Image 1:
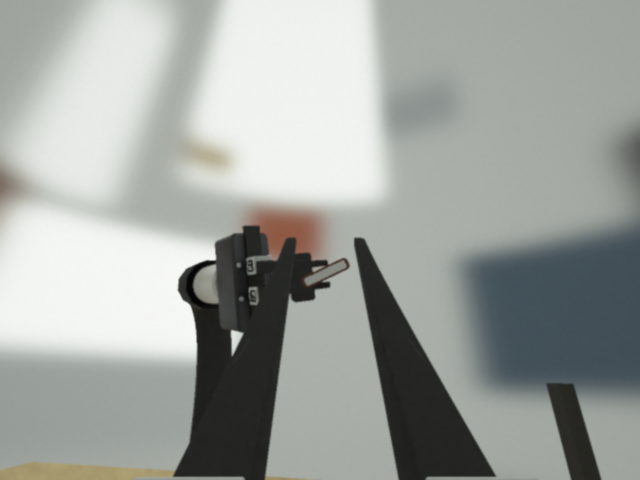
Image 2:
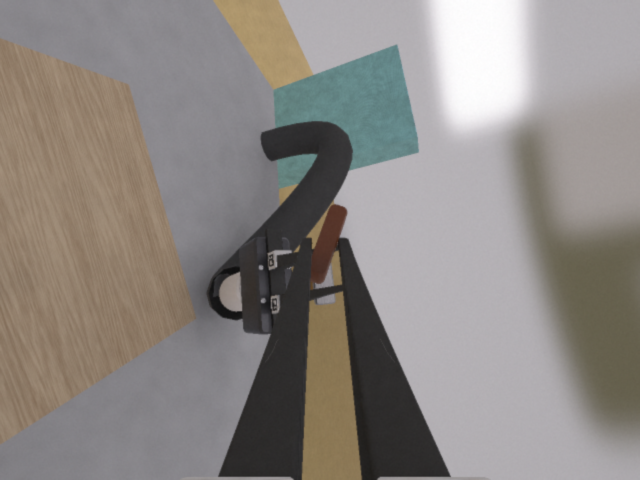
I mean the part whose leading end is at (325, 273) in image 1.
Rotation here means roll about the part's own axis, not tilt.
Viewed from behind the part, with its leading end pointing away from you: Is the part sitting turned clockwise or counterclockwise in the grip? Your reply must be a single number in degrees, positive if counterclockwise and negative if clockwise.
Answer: -19.5
